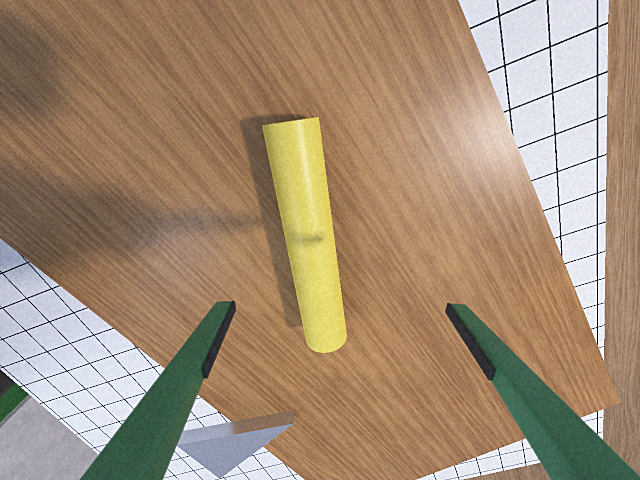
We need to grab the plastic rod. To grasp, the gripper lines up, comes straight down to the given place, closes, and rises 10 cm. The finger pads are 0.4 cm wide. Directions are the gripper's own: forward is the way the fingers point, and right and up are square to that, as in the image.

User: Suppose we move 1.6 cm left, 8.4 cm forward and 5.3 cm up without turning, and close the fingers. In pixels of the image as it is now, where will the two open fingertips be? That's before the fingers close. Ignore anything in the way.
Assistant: [237, 141] and [377, 144]

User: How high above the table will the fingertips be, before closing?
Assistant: 1.5 cm

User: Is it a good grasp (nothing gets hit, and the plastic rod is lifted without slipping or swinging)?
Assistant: Yes.
